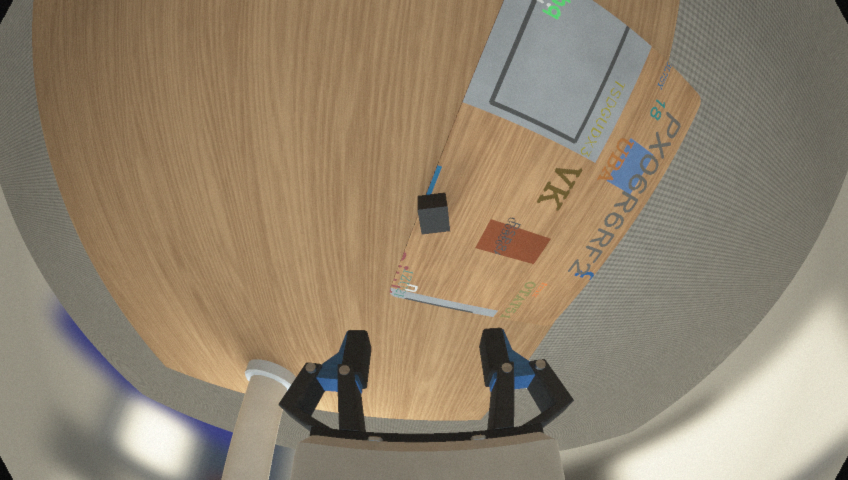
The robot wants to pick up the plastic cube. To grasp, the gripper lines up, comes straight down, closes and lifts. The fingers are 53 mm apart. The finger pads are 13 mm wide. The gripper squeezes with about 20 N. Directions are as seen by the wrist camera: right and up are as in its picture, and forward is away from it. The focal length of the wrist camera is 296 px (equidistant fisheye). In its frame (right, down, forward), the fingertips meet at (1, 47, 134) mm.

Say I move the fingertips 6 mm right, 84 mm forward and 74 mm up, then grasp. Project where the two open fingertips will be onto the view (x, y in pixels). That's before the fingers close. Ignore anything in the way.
(397, 204) and (468, 203)

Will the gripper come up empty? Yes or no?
No

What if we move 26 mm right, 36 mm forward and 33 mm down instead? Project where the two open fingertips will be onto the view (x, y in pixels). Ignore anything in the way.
(424, 371) and (507, 366)

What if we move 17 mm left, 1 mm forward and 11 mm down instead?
(338, 356) and (444, 358)

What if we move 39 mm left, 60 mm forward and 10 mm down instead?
(330, 322) and (405, 323)

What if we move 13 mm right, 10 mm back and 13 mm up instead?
(393, 319) and (513, 315)
